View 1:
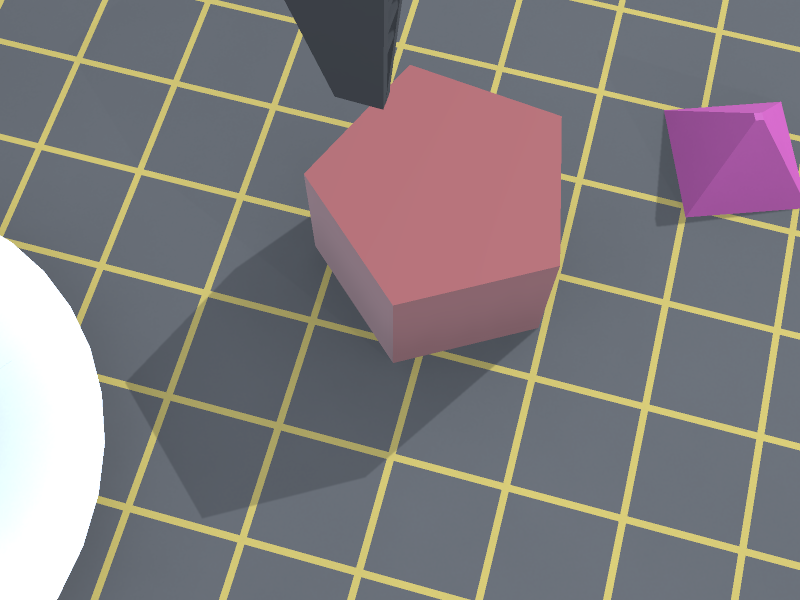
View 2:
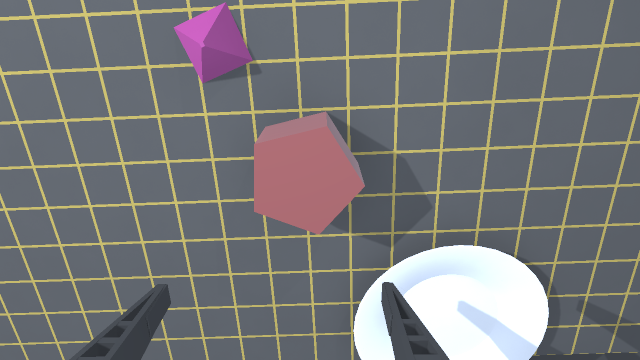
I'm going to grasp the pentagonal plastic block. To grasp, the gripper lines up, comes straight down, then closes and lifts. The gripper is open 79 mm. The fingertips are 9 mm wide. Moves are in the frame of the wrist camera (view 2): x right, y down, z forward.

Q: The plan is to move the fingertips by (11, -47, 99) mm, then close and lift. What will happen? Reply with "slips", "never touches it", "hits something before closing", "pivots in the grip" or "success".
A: success
